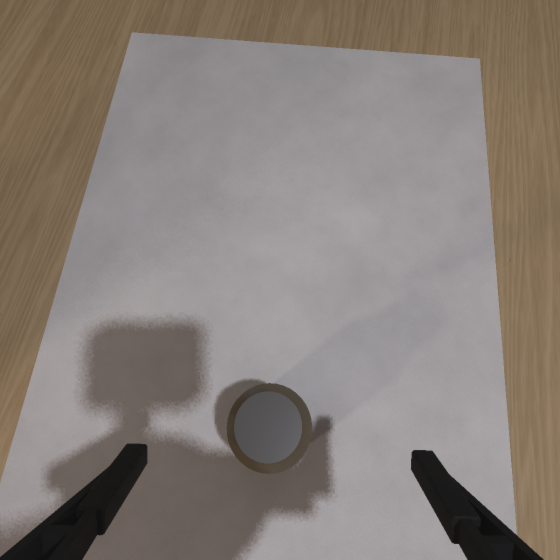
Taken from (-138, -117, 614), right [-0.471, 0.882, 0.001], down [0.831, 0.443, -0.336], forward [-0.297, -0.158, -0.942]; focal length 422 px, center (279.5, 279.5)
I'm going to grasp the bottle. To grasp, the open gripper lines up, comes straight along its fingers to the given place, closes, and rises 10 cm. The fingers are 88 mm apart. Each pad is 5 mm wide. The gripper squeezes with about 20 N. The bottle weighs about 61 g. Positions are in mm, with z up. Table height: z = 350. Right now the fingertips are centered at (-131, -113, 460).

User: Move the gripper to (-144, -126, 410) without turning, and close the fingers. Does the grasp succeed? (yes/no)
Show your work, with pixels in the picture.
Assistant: Open fingertips: (173, 406) and (364, 411)
Their height above the table: 60 mm
Way in: clear.
The fingers overlap it by 23 mm from their tips.
Width at the pads: 33 mm
Once gripped, the pads press on it about 35° from head-on.
Weight: about 61 g
Center of mass: (270, 427)
The pads can hold that.
Answer: yes

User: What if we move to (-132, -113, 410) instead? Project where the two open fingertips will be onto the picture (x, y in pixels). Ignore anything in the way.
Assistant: (182, 444) and (378, 449)

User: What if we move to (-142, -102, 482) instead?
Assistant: (179, 439) and (482, 446)
